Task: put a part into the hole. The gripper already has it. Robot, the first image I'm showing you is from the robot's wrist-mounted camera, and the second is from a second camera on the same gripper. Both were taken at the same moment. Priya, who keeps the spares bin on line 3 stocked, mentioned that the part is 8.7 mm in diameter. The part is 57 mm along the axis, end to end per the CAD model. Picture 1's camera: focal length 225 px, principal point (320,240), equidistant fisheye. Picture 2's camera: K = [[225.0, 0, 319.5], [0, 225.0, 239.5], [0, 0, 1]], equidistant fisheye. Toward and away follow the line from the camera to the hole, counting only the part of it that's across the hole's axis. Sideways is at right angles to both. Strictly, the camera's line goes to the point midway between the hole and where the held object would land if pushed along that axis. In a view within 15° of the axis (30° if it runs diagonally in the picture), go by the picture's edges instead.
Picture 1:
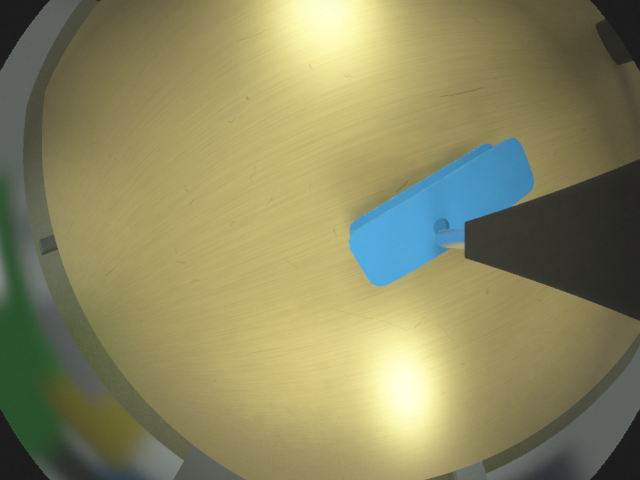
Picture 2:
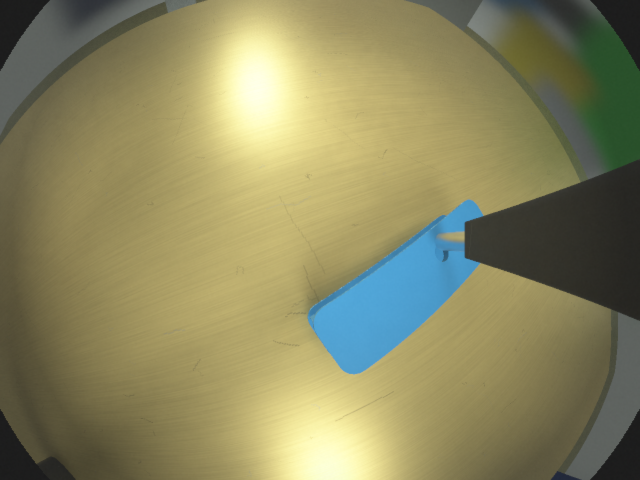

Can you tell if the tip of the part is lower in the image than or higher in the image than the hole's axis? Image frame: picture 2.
higher
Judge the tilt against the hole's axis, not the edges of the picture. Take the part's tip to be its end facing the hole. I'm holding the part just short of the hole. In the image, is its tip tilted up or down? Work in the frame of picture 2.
Up
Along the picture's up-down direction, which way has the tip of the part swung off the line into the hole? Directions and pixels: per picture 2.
Upward
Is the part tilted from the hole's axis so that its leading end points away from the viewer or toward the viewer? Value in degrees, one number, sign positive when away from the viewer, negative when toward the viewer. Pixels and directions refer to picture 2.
12
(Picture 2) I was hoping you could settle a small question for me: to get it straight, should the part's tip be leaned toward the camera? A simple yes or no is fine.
Yes
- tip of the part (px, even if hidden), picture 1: (441,238)
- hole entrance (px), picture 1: (441,227)
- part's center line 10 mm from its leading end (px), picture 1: (452,238)
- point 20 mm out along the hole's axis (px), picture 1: (459,236)
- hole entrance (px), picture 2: (441,252)
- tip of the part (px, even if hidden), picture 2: (441,241)
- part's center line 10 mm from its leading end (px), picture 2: (452,241)
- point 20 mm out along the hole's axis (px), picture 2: (469,243)
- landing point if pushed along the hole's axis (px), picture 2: (440,241)
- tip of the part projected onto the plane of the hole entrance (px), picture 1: (440,238)
